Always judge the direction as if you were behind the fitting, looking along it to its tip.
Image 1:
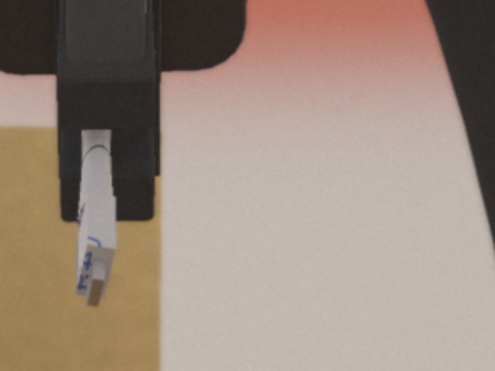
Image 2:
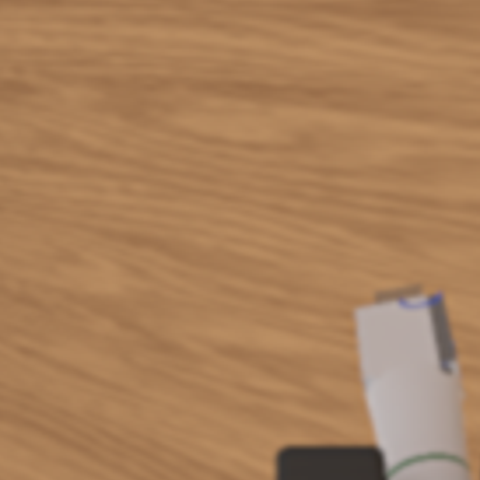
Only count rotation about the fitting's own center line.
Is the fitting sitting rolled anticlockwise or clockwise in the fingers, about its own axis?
anticlockwise

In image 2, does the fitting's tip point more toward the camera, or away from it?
away
